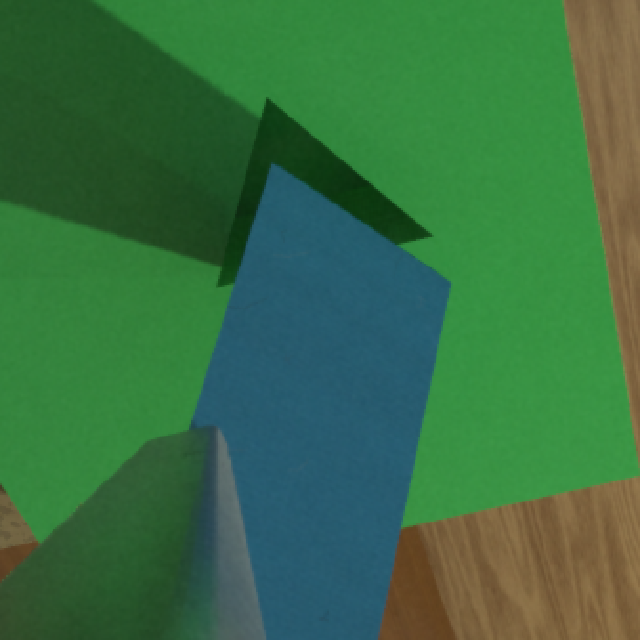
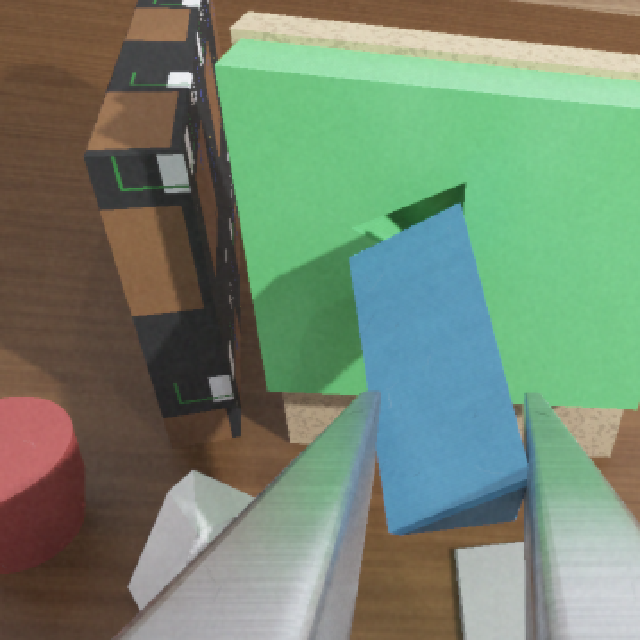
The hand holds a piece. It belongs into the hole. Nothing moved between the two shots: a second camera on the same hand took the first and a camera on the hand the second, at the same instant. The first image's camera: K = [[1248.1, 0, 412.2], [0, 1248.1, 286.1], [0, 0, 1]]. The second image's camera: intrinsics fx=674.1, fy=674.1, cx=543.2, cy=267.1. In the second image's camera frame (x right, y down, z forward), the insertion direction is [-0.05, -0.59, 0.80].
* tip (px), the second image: (422, 243)
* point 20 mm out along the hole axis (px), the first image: (309, 320)
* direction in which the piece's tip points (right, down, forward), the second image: [-0.26, -0.82, 0.50]
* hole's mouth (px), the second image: (425, 234)
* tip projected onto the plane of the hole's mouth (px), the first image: (323, 206)
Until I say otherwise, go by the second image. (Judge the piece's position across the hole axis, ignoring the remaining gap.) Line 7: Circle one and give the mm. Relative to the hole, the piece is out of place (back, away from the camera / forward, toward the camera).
Forward, toward the camera, 2.1 mm
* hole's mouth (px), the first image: (306, 210)
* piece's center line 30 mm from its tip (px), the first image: (257, 486)
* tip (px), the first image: (325, 240)
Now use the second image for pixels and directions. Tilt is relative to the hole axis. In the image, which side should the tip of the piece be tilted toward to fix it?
Right
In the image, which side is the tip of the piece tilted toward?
Left
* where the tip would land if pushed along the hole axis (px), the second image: (425, 225)
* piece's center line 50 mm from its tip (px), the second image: (473, 481)
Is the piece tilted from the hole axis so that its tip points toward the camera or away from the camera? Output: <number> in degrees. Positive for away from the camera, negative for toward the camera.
-18.4
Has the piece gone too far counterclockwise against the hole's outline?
Yes
